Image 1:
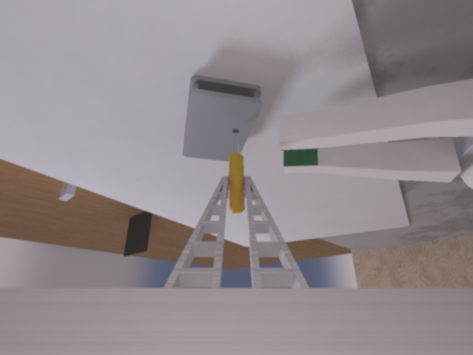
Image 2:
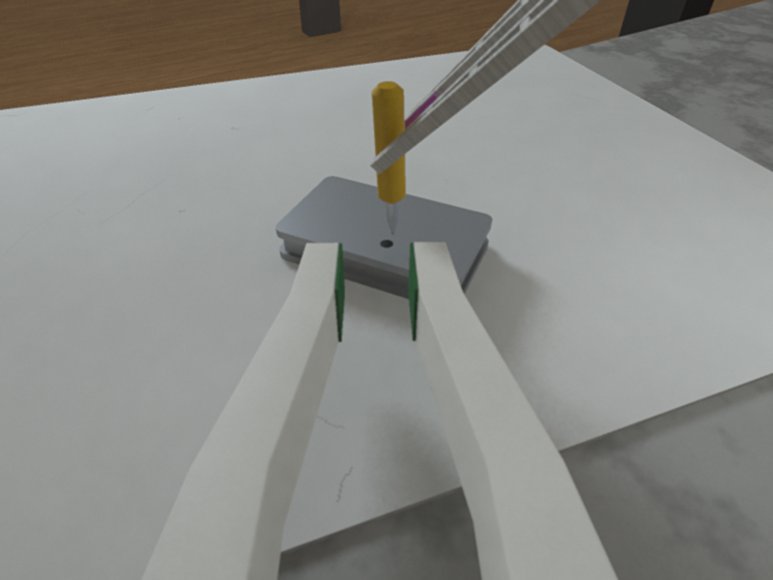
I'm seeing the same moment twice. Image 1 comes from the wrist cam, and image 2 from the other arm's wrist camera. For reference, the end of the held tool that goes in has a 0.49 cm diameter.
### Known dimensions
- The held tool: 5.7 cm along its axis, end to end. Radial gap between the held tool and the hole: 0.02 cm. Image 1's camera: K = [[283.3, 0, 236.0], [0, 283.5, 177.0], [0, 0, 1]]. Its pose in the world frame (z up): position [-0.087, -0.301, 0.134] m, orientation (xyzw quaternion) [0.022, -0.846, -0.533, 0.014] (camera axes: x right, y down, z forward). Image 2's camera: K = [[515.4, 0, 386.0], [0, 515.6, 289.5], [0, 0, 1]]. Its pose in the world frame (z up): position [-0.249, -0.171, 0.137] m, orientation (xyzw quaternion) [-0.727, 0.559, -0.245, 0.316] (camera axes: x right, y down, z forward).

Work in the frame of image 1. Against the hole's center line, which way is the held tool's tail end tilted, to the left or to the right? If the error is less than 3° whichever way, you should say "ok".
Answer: ok
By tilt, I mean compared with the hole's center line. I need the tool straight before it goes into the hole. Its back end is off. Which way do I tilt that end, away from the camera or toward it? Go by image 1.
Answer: Toward the camera.
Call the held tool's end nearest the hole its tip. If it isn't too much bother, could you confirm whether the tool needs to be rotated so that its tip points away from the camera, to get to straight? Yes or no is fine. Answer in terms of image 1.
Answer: Yes
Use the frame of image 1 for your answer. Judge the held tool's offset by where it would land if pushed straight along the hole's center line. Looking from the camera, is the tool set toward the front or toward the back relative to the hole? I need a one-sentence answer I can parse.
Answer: It is set toward the front.
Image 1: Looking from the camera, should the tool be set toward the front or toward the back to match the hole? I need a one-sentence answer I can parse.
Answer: It should be set toward the back.
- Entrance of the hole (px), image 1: [235, 131]
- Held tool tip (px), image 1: [235, 134]
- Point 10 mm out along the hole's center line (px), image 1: [235, 142]
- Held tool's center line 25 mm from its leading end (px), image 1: [236, 166]
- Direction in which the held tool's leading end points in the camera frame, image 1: [-0.01, -0.92, 0.39]
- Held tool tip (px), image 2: [393, 234]
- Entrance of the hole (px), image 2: [386, 243]
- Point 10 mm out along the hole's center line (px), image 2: [386, 222]
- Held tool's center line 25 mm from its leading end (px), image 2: [391, 176]
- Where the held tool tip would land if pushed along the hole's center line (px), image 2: [393, 244]
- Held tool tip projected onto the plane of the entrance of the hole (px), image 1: [235, 129]
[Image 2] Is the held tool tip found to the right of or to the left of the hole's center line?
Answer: Right
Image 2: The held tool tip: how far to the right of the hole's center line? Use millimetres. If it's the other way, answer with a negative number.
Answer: 2.5
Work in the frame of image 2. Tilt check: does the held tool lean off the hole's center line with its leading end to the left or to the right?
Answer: Right
